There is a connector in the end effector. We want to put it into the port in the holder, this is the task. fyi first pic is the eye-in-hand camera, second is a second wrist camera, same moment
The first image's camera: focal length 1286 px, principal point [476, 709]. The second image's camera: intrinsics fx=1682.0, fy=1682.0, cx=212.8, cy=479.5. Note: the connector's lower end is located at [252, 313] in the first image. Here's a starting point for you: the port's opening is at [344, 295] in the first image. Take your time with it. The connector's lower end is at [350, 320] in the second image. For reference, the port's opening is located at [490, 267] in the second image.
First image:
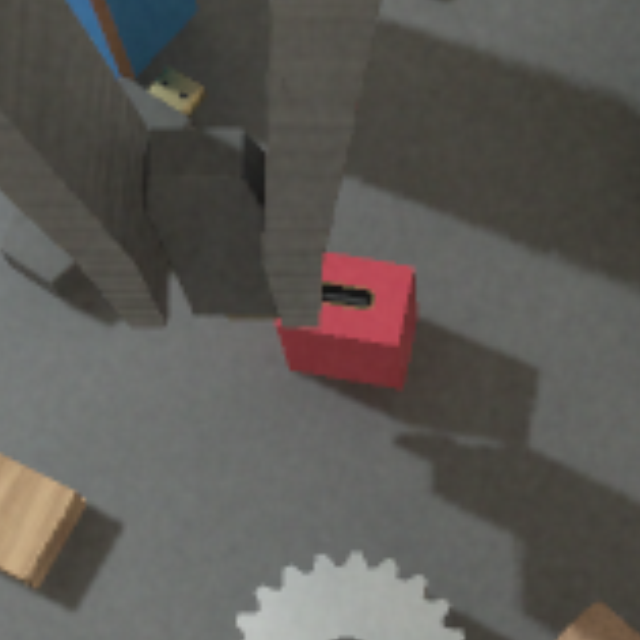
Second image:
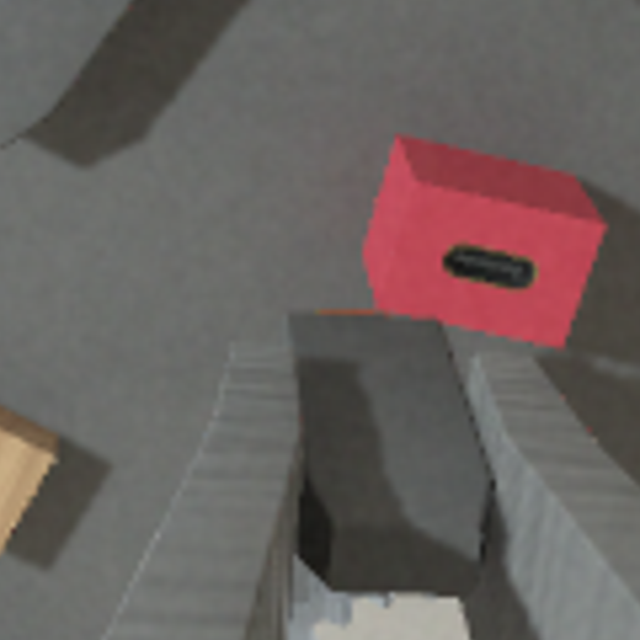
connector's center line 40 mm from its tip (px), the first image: [200, 163]
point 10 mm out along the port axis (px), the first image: [338, 262]
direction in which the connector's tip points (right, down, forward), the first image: [-0.02, 0.13, 0.99]
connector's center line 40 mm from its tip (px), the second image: [400, 543]
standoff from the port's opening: 3.6 mm
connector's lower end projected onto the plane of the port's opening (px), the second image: [347, 306]
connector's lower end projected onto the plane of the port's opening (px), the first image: [256, 324]

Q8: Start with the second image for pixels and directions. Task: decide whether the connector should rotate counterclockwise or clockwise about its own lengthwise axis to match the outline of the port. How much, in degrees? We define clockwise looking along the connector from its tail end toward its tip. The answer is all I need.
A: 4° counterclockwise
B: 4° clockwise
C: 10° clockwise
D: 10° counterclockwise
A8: C

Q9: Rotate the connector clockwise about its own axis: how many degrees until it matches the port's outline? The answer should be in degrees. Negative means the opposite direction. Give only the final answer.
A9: 10

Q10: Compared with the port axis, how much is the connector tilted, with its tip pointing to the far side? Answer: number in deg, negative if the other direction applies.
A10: -2

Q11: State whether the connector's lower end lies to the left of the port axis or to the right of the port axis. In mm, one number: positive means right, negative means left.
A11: -14.1
